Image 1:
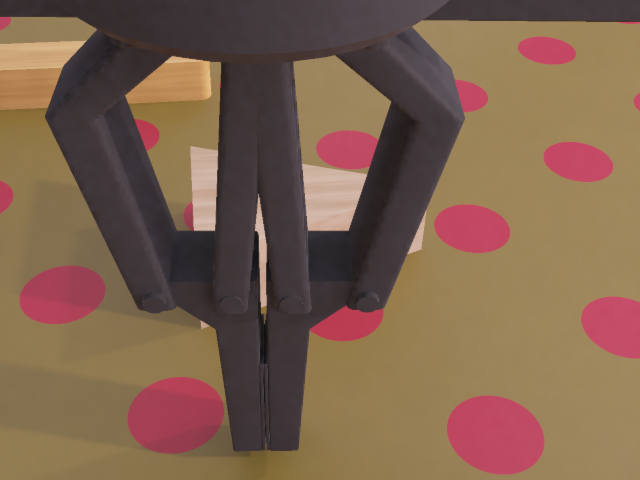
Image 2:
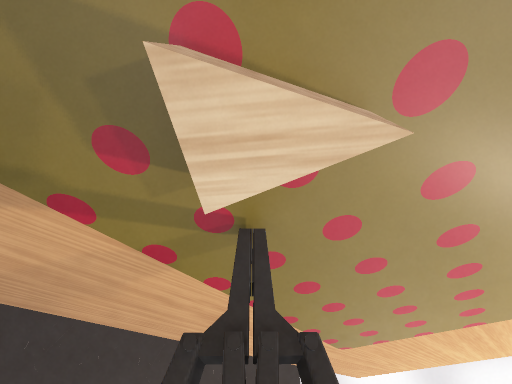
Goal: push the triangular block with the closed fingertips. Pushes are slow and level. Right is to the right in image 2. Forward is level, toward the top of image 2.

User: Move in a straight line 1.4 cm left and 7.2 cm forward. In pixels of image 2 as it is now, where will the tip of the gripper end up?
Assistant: (213, 112)

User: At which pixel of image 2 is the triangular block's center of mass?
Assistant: (256, 132)

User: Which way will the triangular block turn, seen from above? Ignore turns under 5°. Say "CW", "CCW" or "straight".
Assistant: CW

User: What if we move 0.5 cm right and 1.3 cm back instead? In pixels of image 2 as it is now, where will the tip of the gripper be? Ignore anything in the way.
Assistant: (260, 249)

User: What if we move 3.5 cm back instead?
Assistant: (252, 267)

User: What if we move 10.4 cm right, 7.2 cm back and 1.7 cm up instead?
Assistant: (385, 312)
